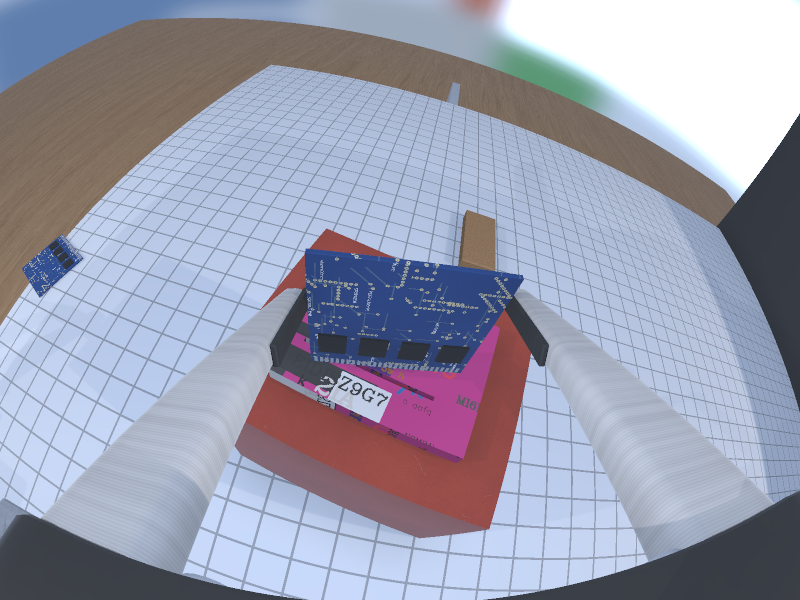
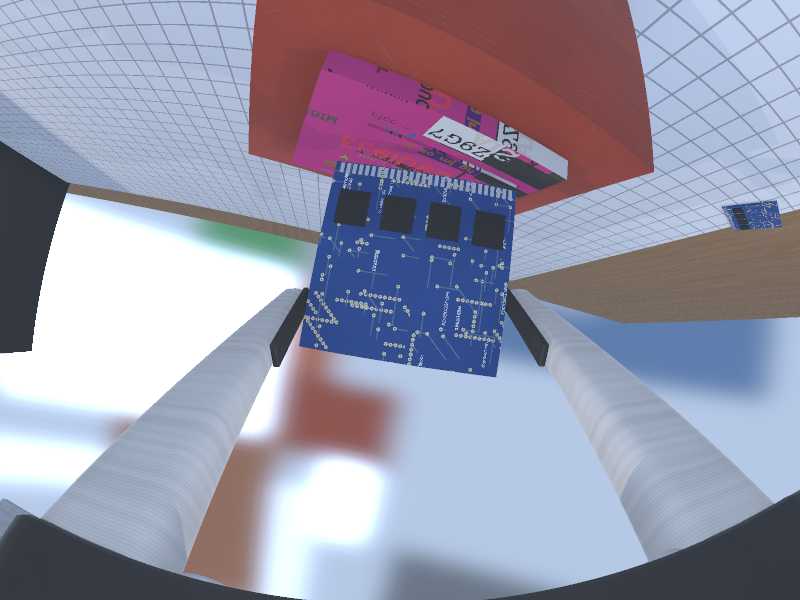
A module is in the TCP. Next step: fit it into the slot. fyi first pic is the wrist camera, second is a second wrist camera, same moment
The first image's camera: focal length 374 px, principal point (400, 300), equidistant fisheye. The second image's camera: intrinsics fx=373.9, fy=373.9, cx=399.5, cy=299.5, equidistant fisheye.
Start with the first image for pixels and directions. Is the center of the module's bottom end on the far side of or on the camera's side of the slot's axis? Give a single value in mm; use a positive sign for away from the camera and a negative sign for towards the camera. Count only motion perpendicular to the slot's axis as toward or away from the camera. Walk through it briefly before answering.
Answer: The first image: leading end at (387, 366), slot at (368, 369)
The second image: leading end at (427, 174), slot at (450, 156)
Let g be the gap along the axis, d the offset away from the first image's camera, and s the offset to the right in the first image
s ≈ 6.6 mm
In the first image it looks 3.5 mm out along the axis: 0.47 g + 0.88 d - 0.04 s = 3.5
In the second image it looks 7.0 mm out along the axis: 0.87 g + 0.46 d - 0.16 s = 7.0
Solving: g = 9.8 mm, d = -0.9 mm
=> -0.9
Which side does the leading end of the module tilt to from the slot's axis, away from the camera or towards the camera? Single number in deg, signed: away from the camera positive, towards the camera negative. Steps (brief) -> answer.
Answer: If it were straight, the module would be seen about 29° from end-on
It's seen about 27° from end-on
Its back end leans 29 - 27 = 2° towards the camera, so its leading end points away from the camera
=> 2
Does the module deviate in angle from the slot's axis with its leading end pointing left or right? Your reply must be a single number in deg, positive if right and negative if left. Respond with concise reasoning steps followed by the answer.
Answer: Leading end at (387, 366)
50 mm back along its center line: (413, 285)
If it were straight, that would be at (421, 283)
The difference has a component of 7.4 px left
At about 3.65 px/mm, that's 7.4 / 3.65 = 2.0 mm
Its back end leans asin(2.0 / 50) = 2° that way, so its leading end points right
=> 2
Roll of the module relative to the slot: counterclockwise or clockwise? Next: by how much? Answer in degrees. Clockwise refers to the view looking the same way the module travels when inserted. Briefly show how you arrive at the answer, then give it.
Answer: Across its leading end, its midline runs from (313, 359) to (458, 371)
Matched to the slot, that would run from (321, 336) to (455, 394)
So it's rolled about 21° counterclockwise
=> 21 deg counterclockwise
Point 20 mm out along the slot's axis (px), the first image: (376, 344)
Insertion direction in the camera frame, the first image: [-0.21, 0.60, 0.77]
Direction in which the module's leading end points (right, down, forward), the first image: [-0.17, 0.59, 0.79]
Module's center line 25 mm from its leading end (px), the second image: (416, 248)
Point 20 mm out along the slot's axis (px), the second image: (439, 210)
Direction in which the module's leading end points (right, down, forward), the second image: [0.16, -0.98, 0.13]
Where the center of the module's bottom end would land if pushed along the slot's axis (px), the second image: (432, 148)
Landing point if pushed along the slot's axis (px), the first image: (382, 377)
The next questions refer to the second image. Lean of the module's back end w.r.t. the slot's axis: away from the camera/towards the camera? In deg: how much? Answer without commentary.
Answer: 1 deg towards
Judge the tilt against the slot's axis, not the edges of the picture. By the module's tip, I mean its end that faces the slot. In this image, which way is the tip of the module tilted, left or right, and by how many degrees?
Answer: Left, 3 degrees
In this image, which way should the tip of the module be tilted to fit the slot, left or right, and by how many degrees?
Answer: Right, 3 degrees
